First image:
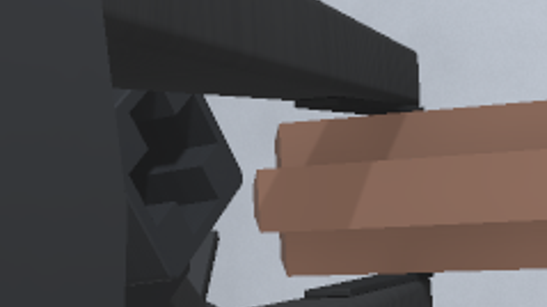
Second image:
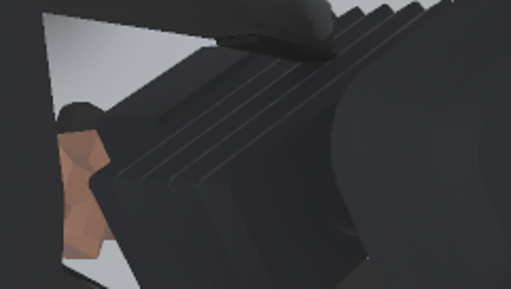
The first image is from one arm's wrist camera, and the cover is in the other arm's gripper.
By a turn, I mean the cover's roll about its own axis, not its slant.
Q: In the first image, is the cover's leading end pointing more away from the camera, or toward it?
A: toward
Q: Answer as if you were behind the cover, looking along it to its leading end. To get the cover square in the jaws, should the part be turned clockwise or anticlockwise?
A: clockwise
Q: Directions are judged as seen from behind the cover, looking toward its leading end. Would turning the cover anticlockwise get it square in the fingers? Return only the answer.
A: no
